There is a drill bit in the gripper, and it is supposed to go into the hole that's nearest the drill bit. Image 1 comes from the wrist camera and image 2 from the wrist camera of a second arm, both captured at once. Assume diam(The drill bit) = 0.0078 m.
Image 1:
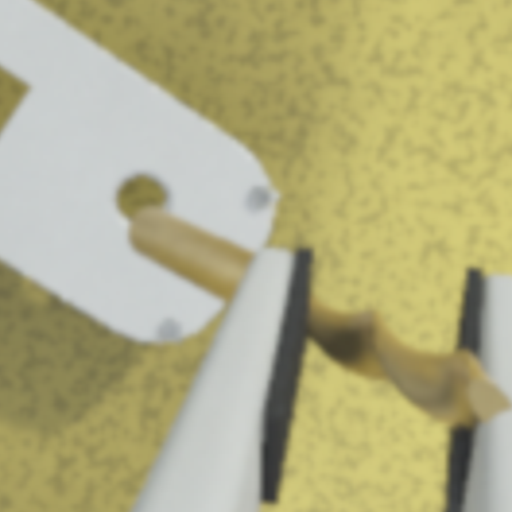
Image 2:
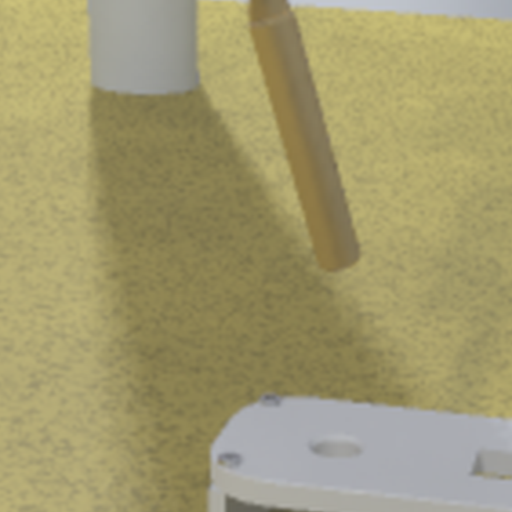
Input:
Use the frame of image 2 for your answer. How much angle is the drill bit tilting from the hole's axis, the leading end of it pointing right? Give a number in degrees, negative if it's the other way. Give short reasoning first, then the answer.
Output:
Leading end at (341, 264)
30 mm back along its center line: (293, 97)
If it were straight, that would be at (346, 88)
The difference has a component of 52.0 px left
At about 6.11 px/mm, that's 52.0 / 6.11 = 8.5 mm
Its tail end leans asin(8.5 / 30) = 16° that way, so its leading end points right
Answer: 16
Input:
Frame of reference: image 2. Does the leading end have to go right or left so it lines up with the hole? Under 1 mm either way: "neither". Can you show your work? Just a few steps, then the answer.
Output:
Leading end at (341, 264), hole at (337, 445)
Gap along the axis ≈ 34.3 mm
Pushed straight in, it lands at (336, 444)
Its miss has a component of 0.8 px left
Scale that way ≈ 5.47 px/mm
Offset = 0.8 / 5.47 = 0.1 mm
Answer: neither
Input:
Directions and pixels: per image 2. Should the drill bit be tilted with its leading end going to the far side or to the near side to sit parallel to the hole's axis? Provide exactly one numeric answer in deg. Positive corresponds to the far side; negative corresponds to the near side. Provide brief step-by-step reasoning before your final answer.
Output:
If it were straight, the drill bit would be seen about 73° from end-on
It's seen about 69° from end-on
Its tail end leans 73 - 69 = 4° to the near side, so its leading end points to the far side
Answer: -4
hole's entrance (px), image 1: (141, 201)
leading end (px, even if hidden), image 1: (150, 232)
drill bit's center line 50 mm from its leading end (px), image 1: (288, 302)
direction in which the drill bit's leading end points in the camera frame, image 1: [-0.50, -0.26, 0.83]
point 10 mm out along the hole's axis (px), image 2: (338, 395)
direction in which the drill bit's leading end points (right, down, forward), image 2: [0.22, 0.83, 0.50]
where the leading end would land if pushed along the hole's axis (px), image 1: (141, 204)
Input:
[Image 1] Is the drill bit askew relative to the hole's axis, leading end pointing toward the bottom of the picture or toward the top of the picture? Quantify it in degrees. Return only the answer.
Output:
up, 3°
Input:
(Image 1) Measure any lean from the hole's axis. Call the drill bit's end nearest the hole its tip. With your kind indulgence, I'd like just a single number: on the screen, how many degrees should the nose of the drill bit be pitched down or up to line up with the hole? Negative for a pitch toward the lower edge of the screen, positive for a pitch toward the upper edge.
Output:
-3°
